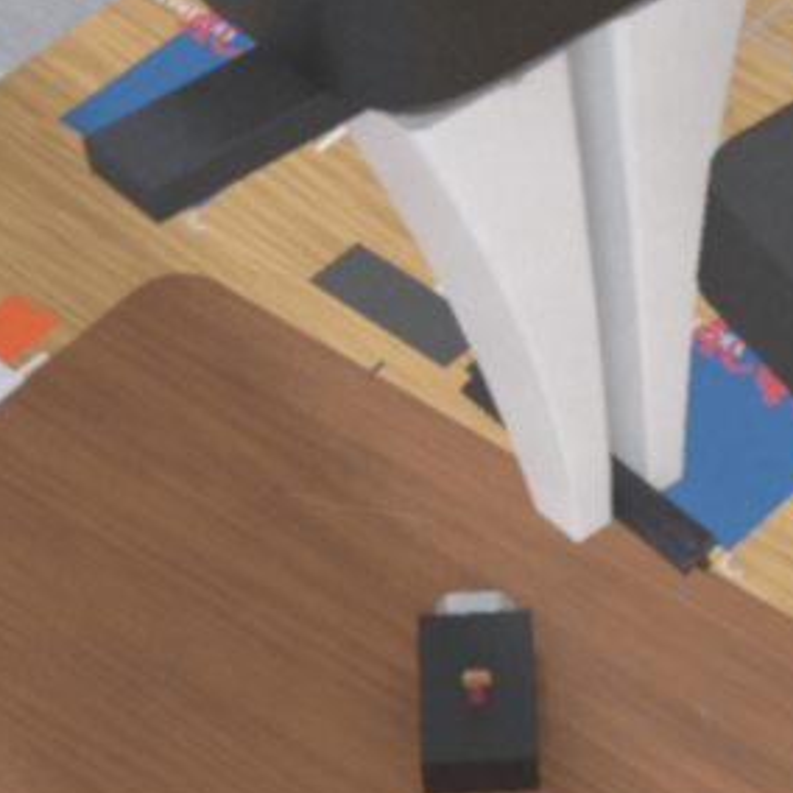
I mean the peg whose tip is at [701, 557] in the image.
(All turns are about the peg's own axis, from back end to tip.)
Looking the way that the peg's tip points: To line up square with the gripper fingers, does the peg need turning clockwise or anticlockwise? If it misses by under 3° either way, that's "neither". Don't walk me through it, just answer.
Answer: anticlockwise
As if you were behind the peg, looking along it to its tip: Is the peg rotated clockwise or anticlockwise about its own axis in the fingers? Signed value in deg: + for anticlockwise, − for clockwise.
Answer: -19
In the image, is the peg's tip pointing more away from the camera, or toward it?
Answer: toward
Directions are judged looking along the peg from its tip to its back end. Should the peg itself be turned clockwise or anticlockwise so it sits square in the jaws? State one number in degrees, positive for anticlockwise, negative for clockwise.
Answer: -19
